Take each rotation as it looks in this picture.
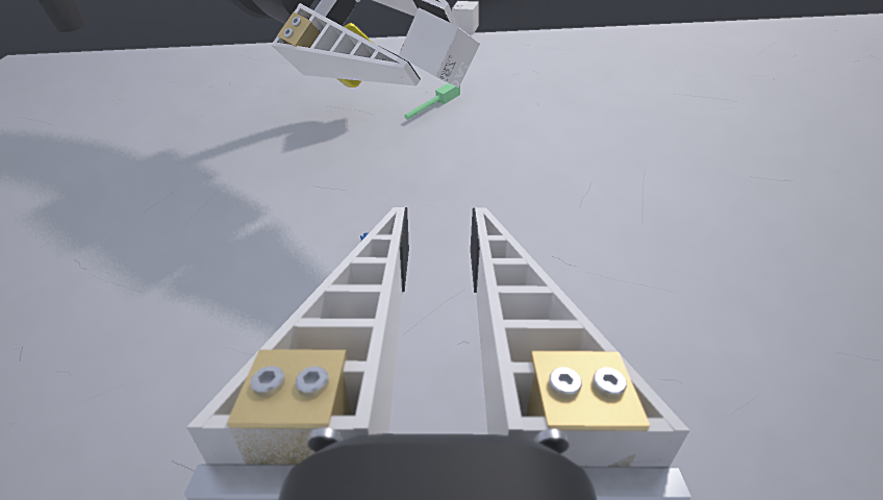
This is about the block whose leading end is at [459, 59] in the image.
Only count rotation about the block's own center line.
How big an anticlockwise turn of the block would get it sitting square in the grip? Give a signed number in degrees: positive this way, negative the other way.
-19.8
